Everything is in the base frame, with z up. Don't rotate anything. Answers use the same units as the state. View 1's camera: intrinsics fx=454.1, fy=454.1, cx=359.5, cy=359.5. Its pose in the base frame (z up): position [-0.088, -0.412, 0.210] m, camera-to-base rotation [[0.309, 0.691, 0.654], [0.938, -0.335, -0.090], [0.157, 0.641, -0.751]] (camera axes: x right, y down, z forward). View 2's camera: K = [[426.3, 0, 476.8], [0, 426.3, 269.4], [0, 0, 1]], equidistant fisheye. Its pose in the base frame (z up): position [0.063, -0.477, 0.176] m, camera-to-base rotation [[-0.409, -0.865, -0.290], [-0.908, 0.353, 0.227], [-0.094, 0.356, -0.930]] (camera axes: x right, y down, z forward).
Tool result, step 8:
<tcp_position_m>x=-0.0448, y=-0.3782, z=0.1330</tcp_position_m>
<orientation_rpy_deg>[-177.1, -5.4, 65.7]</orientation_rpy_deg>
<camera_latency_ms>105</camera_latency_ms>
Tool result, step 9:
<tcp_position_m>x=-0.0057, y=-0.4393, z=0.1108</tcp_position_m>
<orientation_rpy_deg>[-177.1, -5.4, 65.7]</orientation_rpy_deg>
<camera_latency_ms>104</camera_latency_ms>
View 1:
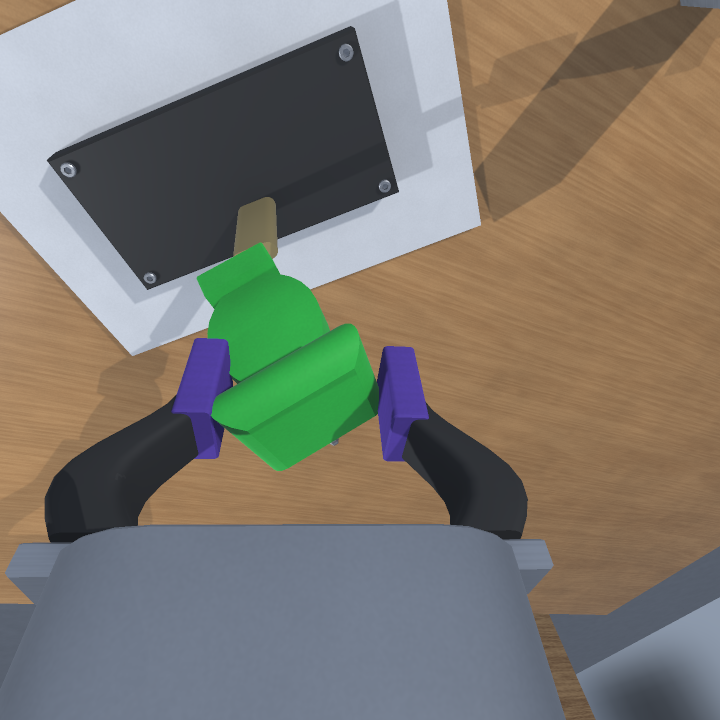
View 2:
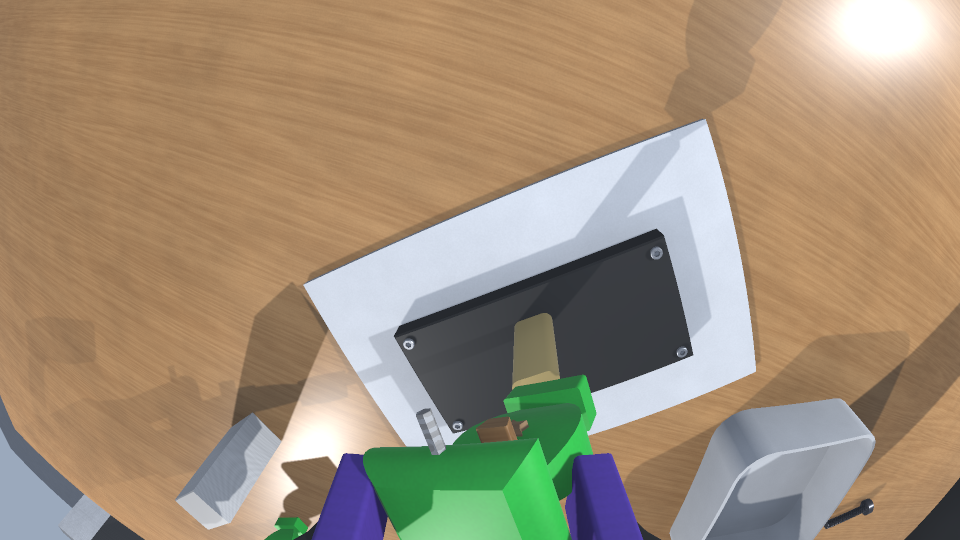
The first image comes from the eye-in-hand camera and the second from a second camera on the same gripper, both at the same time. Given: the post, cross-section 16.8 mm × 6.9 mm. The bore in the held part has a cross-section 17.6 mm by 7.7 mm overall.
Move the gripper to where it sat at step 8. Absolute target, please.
x=-0.0448, y=-0.3782, z=0.1330
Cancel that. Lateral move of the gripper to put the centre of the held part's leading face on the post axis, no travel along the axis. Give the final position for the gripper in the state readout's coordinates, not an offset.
x=-0.0045, y=-0.4336, z=0.1108
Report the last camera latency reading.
104 ms
